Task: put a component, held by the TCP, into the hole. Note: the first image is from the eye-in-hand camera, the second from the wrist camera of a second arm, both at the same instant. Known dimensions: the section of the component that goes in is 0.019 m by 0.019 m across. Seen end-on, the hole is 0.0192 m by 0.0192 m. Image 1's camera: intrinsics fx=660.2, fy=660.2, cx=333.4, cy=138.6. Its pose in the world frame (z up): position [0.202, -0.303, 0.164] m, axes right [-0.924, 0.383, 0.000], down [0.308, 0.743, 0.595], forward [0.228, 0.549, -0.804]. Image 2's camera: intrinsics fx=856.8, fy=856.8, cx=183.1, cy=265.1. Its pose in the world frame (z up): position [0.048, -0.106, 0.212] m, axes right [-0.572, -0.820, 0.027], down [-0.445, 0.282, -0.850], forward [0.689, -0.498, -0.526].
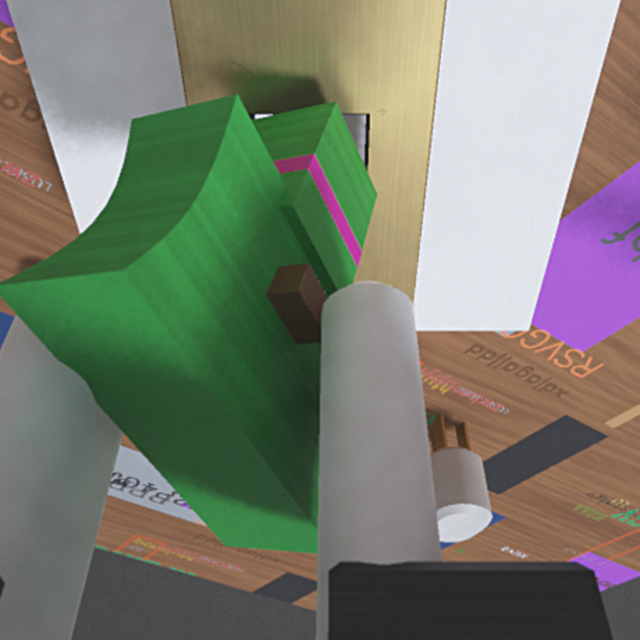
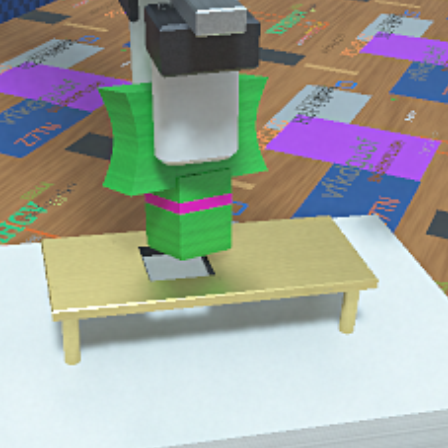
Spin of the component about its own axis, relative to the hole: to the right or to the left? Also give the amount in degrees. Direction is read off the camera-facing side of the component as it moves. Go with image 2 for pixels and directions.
right, 22 degrees
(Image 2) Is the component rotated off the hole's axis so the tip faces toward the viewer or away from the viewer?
toward
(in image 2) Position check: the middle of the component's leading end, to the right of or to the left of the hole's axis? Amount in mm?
right, 4.0 mm
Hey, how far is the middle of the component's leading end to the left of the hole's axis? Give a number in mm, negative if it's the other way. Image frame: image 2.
-4.0
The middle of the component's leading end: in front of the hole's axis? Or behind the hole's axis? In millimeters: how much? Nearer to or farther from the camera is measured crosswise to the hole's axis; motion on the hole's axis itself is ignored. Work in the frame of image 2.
behind, 1.4 mm
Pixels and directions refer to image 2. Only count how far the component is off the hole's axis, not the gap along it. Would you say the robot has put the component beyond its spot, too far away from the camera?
Yes
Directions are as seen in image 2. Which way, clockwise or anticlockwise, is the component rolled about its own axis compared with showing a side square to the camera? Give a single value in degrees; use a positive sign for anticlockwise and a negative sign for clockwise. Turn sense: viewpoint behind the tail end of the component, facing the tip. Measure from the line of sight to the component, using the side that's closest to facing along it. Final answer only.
34
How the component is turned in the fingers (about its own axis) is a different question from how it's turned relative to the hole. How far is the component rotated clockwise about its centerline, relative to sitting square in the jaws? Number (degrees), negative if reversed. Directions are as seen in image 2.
-22
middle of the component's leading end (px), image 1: [307, 156]
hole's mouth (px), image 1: [310, 161]
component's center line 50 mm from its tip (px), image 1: [186, 433]
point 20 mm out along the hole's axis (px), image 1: [307, 243]
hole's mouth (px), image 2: [175, 260]
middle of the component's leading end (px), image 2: [189, 248]
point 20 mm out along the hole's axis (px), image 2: [177, 203]
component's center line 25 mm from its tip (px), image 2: [187, 168]
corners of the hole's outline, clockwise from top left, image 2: [140, 247], [198, 242], [213, 274], [151, 280]
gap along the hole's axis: 3.9 mm
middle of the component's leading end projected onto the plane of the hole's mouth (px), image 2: [188, 258]
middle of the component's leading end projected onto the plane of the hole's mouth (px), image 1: [307, 142]
